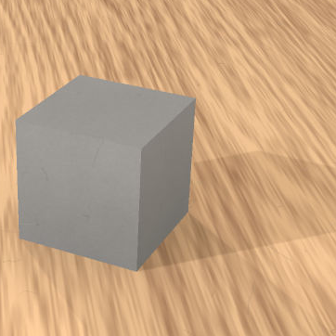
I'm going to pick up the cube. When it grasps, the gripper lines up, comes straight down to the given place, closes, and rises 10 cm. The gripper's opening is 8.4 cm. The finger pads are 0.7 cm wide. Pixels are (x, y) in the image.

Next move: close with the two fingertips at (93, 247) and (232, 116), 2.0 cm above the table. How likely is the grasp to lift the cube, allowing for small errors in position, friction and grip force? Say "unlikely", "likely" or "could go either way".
could go either way
